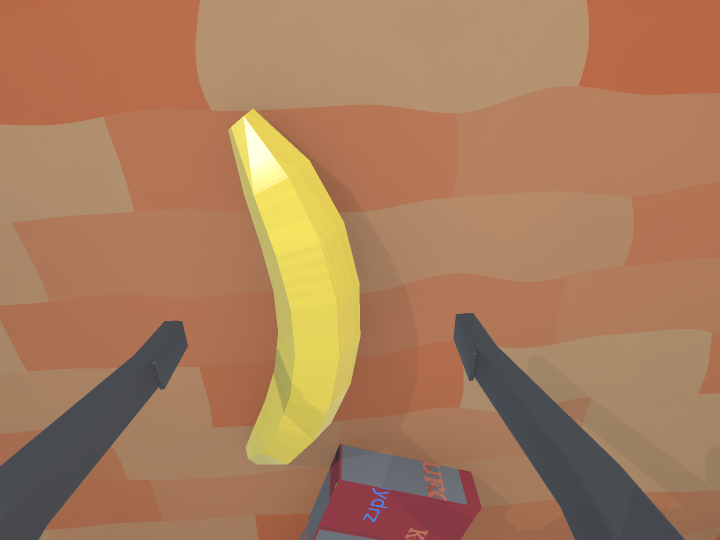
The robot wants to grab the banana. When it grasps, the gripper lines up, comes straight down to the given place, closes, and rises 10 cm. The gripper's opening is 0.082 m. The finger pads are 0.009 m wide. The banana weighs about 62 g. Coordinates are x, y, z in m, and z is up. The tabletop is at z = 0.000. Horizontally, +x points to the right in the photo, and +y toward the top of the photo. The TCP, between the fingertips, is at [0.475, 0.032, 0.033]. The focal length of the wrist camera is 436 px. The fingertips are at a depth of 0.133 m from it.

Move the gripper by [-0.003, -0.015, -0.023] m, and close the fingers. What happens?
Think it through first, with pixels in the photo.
Open fingertips: [204, 331] and [427, 325]
Their height above the table: 0.010 m
Way in: clear.
The fingers overlap it by 0.016 m from their tips.
Width at the pads: 0.030 m
Once gripped, the pads press on it about 5° from head-on.
Weight: about 62 g
Center of mass: [302, 332], 0.006 m horizontally from the middle of where it's gripped
The pads can hold that.
Answer: It's held firmly, and lifts cleanly.

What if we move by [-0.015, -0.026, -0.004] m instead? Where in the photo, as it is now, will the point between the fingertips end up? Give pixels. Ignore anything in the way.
[278, 388]

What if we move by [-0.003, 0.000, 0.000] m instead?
[311, 330]
